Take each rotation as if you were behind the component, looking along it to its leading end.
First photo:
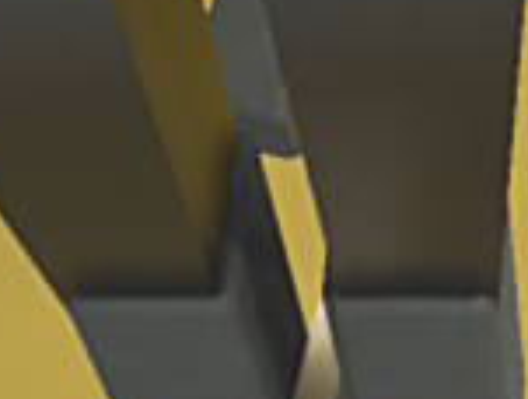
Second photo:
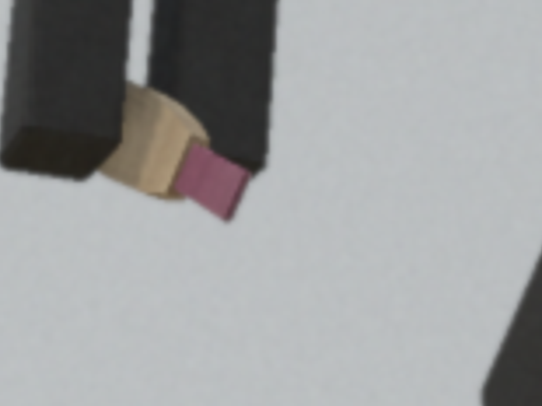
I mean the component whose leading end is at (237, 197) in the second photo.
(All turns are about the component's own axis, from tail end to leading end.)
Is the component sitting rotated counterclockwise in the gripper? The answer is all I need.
yes

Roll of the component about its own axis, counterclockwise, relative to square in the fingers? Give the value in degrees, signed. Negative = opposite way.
13
